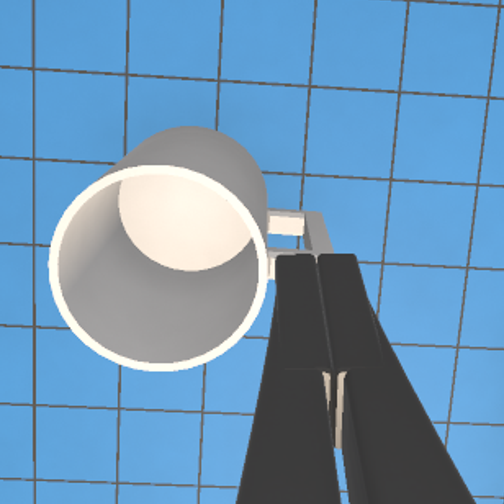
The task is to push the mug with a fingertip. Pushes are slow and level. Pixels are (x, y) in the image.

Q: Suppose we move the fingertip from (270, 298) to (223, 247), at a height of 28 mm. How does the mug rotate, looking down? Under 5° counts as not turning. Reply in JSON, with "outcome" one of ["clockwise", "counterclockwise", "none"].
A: {"outcome": "none"}
